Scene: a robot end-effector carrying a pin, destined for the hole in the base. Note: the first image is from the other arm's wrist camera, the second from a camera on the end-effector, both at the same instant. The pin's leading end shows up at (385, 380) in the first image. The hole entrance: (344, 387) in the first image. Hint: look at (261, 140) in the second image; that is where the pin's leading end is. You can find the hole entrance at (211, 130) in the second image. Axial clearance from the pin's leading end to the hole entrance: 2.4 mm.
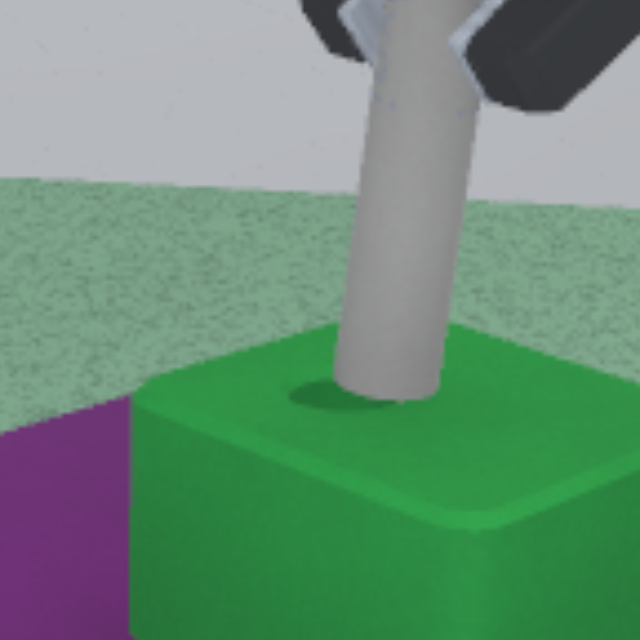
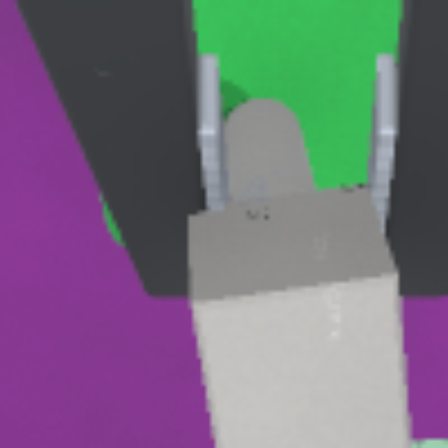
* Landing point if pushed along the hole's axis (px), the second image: (262, 132)
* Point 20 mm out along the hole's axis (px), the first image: (352, 168)
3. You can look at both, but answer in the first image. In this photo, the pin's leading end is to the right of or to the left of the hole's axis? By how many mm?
3.6 mm right
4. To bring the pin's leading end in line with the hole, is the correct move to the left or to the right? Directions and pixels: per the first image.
Left
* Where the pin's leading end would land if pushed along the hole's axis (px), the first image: (384, 407)
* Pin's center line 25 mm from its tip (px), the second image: (276, 219)
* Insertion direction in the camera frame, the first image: [-0.06, 0.97, 0.22]
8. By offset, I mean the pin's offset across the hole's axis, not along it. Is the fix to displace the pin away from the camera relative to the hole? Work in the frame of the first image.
Yes
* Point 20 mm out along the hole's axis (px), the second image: (202, 201)
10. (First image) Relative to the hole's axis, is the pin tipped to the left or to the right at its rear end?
Right
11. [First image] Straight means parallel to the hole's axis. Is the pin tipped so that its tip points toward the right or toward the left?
Its tip points toward the left.
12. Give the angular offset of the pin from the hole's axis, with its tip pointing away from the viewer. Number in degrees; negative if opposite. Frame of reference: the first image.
1
